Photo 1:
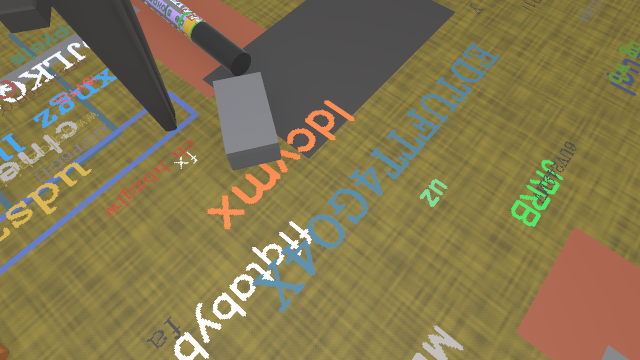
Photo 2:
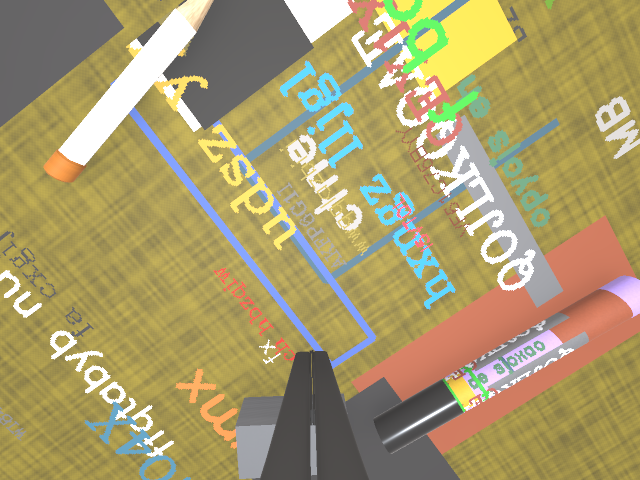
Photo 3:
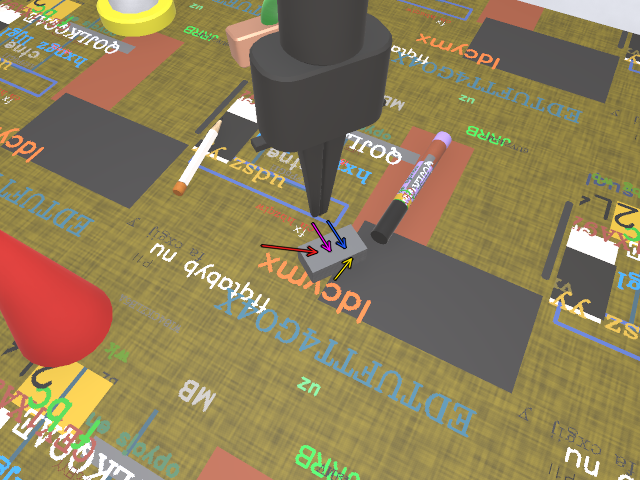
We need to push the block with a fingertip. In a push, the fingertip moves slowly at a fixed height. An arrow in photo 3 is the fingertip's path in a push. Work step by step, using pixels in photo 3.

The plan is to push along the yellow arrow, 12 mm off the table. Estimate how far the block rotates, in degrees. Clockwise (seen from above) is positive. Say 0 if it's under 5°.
Center of mass: (332, 253)
Path: (335, 279) to (351, 258)
Looking along the push, its line passes 17 mm right of the center of mass.
Pushing on the right turns it counterclockwise.
Answer: -9
